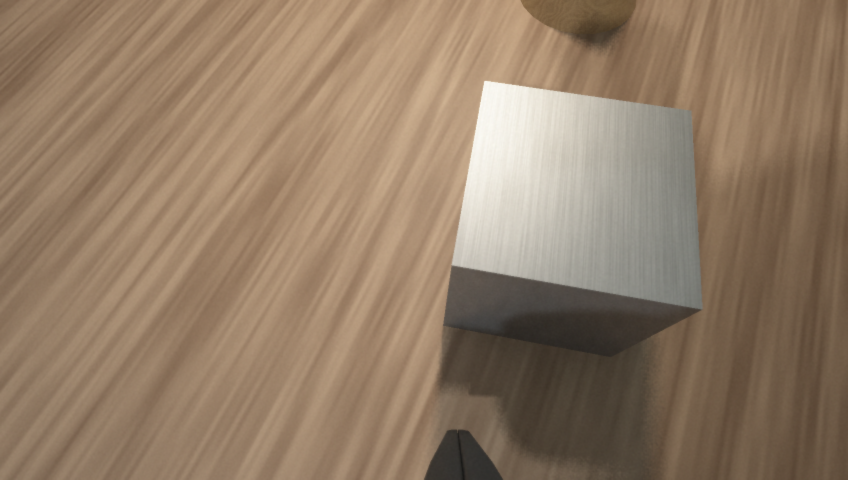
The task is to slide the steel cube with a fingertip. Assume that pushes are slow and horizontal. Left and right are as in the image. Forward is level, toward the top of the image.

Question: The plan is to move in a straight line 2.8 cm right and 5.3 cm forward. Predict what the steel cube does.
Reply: It slides along with almost no turn.

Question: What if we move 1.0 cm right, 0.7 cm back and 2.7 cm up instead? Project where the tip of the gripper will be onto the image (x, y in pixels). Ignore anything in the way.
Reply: (506, 460)

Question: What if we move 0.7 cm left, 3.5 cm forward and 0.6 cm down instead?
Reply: (433, 328)

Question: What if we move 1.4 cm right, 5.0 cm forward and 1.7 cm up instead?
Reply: (498, 263)
